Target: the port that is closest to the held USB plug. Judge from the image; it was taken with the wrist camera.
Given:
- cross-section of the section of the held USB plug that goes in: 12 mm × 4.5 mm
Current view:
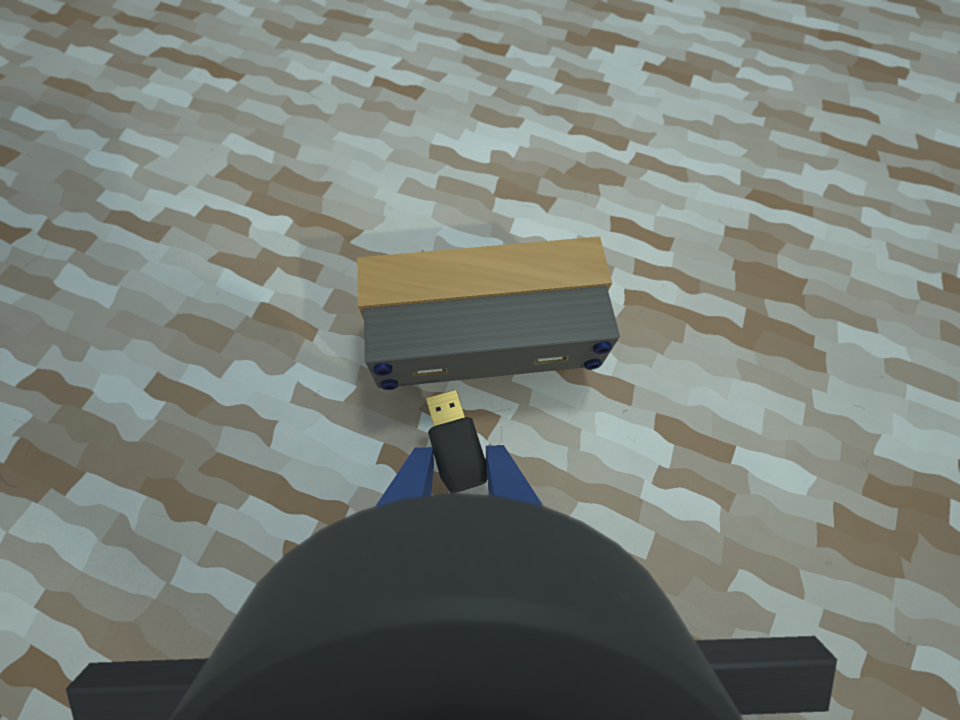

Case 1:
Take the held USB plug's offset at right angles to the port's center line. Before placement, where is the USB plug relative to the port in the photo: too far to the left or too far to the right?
It's too far to the right.
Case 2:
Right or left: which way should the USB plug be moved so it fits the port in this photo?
left
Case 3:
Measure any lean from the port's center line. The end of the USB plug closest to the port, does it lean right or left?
It leans left.
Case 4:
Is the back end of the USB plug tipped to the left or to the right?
right
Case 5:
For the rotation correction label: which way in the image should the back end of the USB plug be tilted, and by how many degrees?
Left, 10°
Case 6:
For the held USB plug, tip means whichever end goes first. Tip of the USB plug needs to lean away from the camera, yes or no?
No
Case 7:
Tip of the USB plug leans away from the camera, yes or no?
Yes
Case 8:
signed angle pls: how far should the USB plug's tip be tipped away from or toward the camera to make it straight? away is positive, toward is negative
-3°
